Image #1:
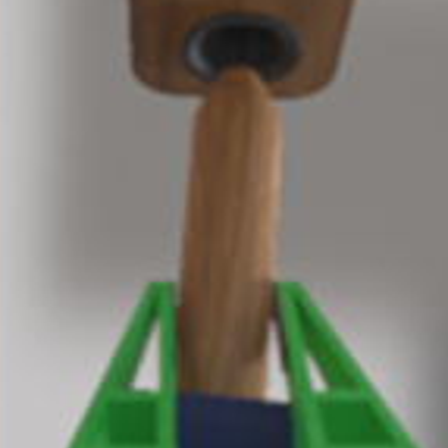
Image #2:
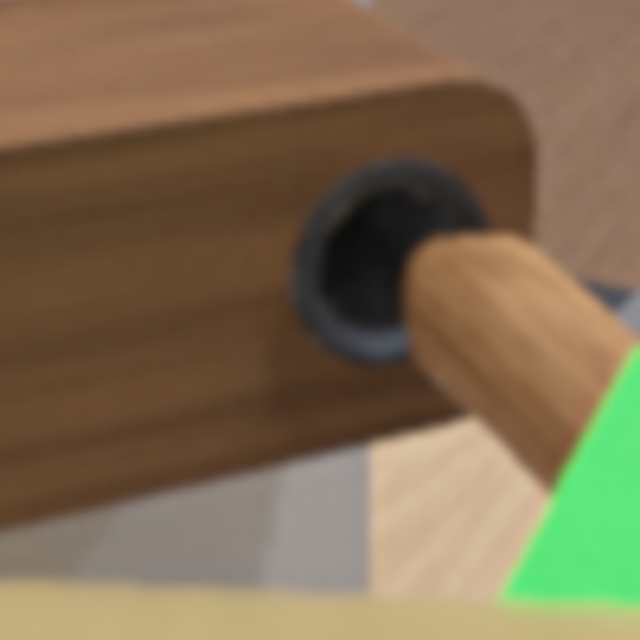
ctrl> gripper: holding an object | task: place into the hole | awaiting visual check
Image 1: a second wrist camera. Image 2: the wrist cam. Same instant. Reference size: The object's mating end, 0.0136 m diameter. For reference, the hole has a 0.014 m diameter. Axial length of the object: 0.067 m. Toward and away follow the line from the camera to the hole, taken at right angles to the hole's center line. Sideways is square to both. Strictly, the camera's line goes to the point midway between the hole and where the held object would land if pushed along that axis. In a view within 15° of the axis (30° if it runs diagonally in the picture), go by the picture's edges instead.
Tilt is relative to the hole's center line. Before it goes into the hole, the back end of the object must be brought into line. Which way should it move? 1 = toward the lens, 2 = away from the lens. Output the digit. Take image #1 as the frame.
2
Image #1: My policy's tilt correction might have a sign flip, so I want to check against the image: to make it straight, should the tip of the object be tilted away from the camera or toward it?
The tip should be tilted toward the camera.
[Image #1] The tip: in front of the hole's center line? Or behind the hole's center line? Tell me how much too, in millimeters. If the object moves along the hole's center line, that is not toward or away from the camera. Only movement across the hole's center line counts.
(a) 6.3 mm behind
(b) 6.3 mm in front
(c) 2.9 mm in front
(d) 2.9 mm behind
d
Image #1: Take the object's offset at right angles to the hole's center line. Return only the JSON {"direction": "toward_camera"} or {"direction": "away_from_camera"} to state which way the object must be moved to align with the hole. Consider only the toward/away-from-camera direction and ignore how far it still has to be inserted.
{"direction": "toward_camera"}
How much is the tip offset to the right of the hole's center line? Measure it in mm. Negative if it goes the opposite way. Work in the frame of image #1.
-0.2
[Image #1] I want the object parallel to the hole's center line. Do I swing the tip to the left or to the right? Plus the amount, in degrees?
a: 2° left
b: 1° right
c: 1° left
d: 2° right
a
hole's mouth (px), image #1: [241, 54]
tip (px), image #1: [239, 78]
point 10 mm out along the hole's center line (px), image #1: [240, 109]
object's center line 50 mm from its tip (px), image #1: [219, 374]
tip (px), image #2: [439, 271]
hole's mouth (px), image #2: [395, 266]
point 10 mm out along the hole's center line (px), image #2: [451, 309]
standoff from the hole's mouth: 2.5 mm
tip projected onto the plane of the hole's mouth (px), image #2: [425, 261]
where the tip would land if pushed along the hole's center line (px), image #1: [239, 65]
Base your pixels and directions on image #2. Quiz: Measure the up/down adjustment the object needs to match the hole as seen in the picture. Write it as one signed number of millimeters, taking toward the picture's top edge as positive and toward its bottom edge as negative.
-2.0 mm
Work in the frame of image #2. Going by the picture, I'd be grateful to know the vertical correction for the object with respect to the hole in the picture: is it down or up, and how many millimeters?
Down, 2.0 mm
